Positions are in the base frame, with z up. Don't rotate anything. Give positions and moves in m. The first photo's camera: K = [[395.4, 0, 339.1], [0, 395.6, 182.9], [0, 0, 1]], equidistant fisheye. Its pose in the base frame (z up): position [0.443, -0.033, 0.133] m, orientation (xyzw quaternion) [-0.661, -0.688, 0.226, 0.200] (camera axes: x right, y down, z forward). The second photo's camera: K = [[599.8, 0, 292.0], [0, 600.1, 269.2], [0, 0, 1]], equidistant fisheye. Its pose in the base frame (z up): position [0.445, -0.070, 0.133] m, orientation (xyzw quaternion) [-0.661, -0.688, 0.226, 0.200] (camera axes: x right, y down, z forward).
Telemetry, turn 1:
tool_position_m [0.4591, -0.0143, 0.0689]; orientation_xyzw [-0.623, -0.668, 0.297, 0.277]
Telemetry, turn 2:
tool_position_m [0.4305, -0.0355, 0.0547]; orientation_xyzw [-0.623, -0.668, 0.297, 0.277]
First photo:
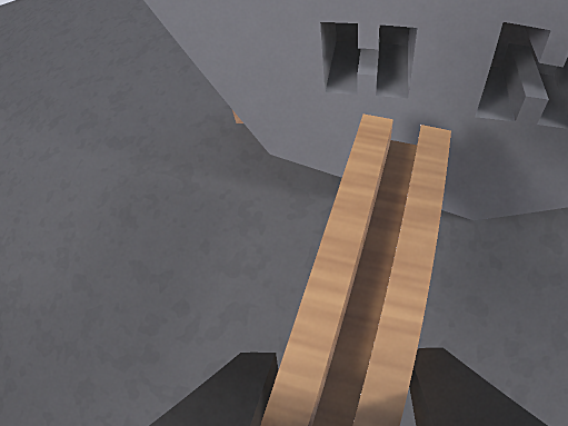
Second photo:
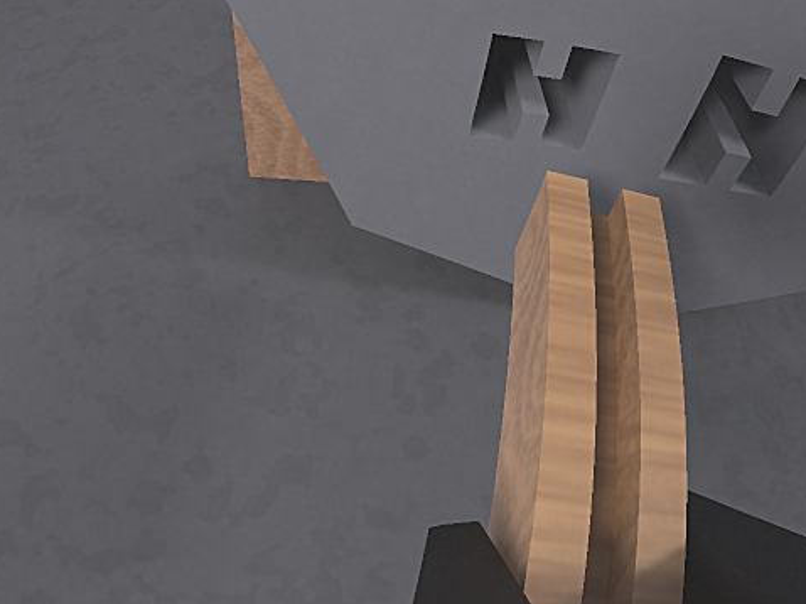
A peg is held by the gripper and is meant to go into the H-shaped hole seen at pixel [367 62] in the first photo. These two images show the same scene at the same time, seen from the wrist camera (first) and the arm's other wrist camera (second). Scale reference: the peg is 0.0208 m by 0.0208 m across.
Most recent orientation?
[-0.623, -0.668, 0.297, 0.277]
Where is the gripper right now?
[0.4305, -0.0355, 0.0547]
